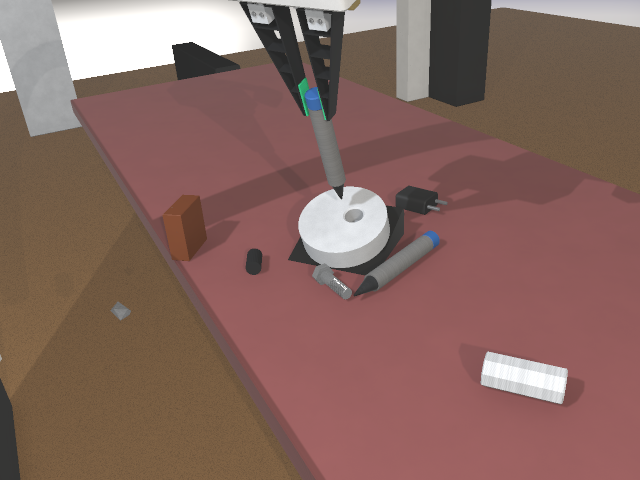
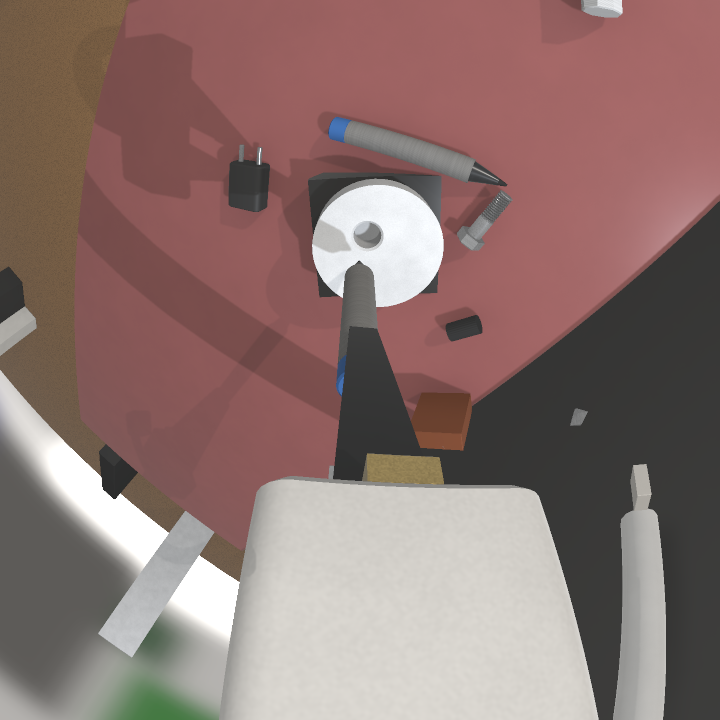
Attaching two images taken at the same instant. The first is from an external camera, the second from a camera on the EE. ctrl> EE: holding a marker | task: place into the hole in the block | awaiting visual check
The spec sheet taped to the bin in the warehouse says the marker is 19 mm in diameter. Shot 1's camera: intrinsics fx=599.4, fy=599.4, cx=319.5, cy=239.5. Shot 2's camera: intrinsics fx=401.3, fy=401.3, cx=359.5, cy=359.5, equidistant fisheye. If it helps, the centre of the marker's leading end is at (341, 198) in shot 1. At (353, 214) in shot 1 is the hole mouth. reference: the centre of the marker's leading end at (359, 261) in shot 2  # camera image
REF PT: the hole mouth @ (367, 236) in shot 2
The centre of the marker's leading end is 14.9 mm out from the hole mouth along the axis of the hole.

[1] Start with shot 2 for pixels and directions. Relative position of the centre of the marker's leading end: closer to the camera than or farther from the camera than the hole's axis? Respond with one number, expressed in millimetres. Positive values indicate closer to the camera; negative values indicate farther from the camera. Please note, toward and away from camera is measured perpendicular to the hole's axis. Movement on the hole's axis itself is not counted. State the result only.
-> -14.1

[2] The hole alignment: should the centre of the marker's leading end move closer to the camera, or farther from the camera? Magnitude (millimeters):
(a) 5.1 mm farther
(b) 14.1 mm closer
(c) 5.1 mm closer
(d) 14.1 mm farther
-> b
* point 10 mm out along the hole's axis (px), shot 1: (352, 208)
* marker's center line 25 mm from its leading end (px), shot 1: (337, 182)
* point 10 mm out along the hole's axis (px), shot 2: (367, 240)
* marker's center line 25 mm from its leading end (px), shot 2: (359, 276)
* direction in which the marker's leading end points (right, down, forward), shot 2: [0.00, -0.59, 0.81]
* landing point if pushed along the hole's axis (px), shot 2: (359, 254)
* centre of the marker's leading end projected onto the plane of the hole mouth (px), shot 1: (343, 208)
